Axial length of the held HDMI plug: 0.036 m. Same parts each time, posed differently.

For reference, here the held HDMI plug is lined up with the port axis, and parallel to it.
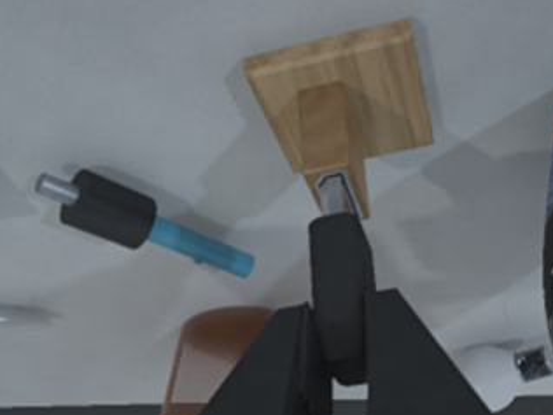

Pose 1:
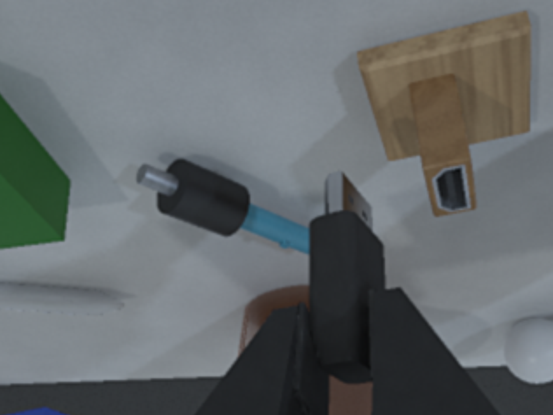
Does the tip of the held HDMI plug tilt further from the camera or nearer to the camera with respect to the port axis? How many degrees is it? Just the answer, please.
1° nearer
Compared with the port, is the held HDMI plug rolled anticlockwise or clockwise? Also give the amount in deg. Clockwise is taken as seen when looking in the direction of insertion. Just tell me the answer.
11° anticlockwise
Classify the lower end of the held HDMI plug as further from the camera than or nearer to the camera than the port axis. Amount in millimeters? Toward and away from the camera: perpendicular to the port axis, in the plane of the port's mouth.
7.1 mm nearer
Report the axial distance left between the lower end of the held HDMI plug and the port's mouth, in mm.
1.1
